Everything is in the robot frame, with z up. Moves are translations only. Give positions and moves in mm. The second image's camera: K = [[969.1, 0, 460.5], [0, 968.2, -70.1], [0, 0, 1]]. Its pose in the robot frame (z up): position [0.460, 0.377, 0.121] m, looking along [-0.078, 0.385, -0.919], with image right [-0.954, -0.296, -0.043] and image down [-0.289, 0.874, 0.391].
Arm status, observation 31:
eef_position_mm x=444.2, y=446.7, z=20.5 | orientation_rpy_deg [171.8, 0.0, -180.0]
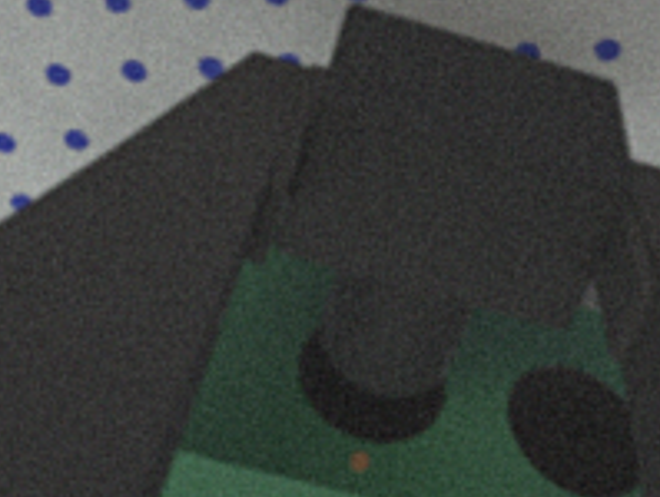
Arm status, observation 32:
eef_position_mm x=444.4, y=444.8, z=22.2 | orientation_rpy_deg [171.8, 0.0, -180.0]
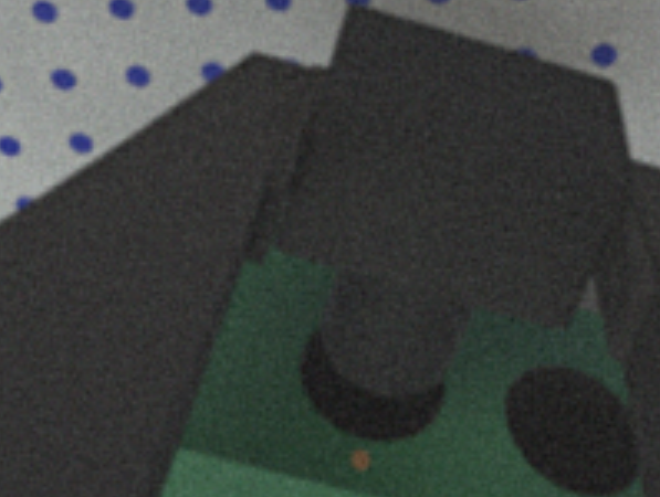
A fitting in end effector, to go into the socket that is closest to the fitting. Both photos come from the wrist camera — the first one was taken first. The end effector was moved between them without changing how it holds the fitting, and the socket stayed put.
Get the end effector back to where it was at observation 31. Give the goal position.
x=444.2, y=446.7, z=20.5
